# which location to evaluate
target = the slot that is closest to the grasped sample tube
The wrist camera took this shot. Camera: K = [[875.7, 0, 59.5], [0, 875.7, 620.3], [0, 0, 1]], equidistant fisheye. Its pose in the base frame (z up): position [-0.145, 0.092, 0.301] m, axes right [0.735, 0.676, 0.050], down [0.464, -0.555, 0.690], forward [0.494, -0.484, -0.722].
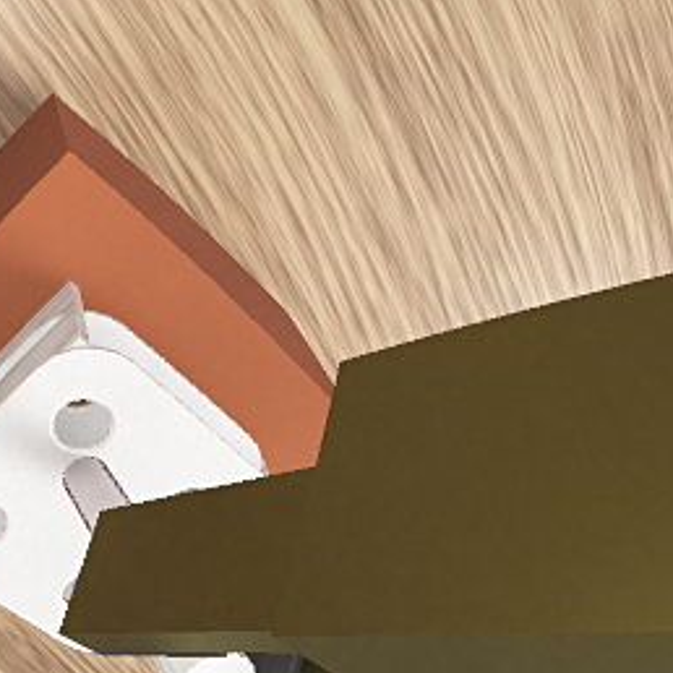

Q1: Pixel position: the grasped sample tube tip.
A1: (85, 476)

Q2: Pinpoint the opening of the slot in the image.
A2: (82, 426)

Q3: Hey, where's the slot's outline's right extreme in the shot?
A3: (111, 423)

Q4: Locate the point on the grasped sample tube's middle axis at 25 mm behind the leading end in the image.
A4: (119, 530)

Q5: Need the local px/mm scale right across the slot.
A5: 4.8

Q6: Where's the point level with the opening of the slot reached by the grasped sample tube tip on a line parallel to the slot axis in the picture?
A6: (84, 469)

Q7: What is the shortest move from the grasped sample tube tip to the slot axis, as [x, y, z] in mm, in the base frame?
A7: [-7.7, 7.6, 0.0]

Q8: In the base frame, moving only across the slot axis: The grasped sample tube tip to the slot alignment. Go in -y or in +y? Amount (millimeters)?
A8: 8 mm +y

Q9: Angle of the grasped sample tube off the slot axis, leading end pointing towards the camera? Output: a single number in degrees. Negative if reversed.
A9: -7

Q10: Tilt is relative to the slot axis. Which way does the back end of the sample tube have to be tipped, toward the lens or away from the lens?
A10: Away from the lens

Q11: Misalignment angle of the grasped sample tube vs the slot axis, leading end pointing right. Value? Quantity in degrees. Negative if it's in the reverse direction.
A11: -12

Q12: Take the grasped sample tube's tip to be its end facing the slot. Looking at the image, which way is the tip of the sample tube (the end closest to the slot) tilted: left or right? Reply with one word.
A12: left

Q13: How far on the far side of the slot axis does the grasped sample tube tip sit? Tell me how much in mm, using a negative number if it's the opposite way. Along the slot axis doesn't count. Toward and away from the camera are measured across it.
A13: 11

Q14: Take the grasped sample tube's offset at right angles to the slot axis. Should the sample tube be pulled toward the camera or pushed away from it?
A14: pulled

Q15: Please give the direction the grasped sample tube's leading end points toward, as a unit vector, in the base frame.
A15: [-0.04, -0.24, -0.97]
